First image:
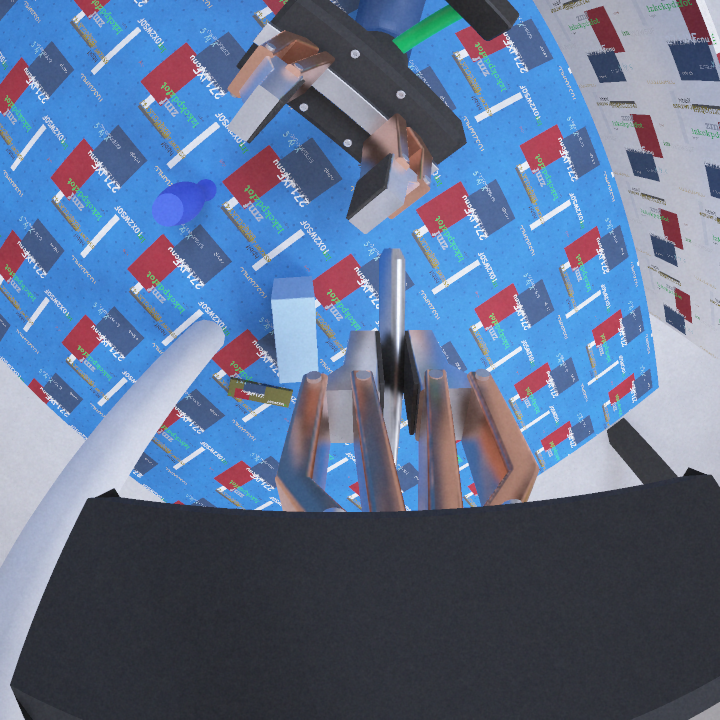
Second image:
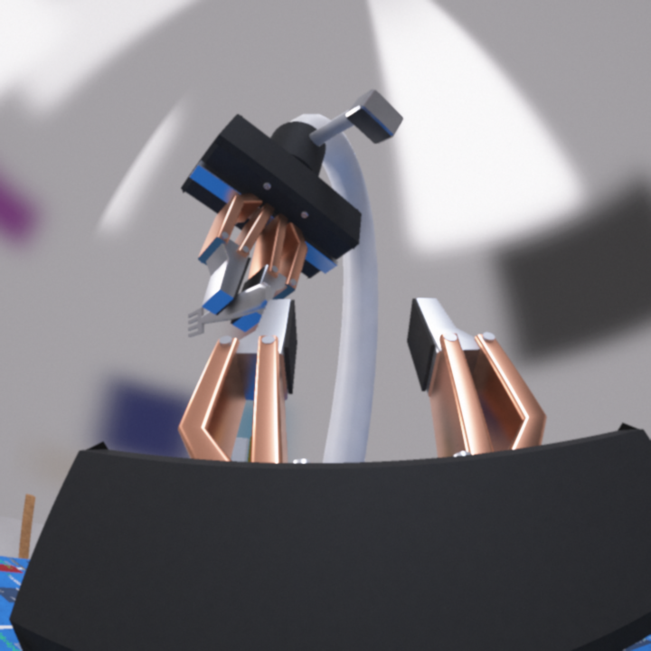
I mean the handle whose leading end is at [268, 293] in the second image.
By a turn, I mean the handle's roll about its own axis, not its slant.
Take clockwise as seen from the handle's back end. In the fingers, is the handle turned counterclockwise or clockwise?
Clockwise
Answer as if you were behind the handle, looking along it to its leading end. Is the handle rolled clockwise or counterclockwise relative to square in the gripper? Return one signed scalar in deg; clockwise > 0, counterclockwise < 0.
28
